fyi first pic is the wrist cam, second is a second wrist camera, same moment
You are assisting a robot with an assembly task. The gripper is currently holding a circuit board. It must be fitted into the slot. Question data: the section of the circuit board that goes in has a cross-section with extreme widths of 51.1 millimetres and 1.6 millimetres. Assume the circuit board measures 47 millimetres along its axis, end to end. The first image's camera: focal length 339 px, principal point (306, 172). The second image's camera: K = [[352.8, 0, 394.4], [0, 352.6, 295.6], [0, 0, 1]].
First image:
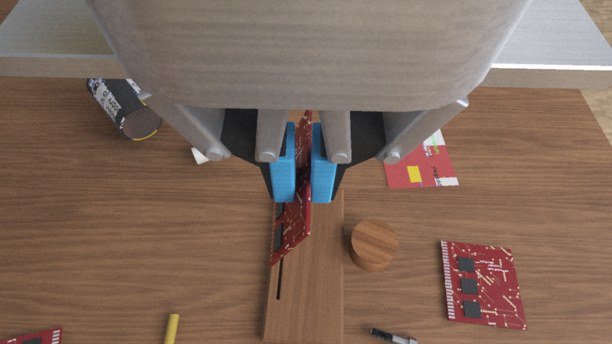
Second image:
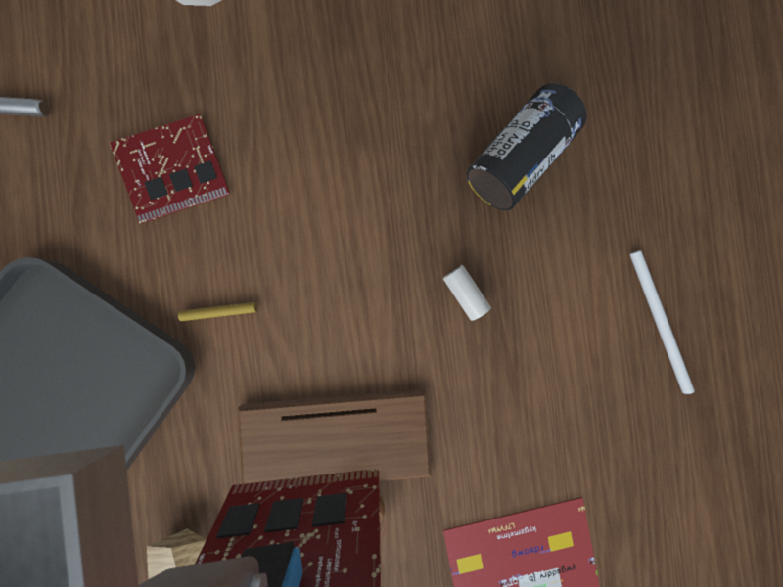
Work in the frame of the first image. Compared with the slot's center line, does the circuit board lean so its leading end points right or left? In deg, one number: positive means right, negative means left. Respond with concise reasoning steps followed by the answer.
Leading end at (275, 210)
30 mm back along its center line: (294, 183)
If it were straight, that would be at (270, 178)
The difference has a component of 22.8 px right
At about 2.55 px/mm, that's 22.8 / 2.55 = 8.9 mm
Its tail end leans asin(8.9 / 30) = 17° that way, so its leading end points left
Answer: -17

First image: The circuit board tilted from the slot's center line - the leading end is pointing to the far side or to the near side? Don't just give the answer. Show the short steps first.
Leading end at (275, 210)
30 mm back along its center line: (294, 183)
If it were straight, that would be at (270, 178)
The difference has a component of 7.0 px to the near side
At about 2.2 px/mm, that's 7.0 / 2.2 = 3.2 mm
Its tail end leans asin(3.2 / 30) = 6° that way, so its leading end points to the far side
Answer: far side

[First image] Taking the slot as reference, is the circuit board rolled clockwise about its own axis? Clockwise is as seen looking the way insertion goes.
no
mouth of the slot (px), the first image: (281, 257)
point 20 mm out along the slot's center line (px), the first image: (280, 247)
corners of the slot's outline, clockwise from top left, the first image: (283, 220), (286, 221), (279, 298), (275, 298)
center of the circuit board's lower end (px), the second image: (306, 478)
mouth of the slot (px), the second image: (329, 414)
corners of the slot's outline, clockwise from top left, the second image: (282, 416), (375, 408), (375, 412), (282, 420)
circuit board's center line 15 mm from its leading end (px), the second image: (297, 516)
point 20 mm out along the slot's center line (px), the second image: (324, 426)
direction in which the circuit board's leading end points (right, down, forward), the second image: [-0.05, -0.30, 0.95]
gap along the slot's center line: 71.1 mm
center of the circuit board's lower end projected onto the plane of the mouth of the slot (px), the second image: (329, 414)
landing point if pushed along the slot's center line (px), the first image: (281, 257)
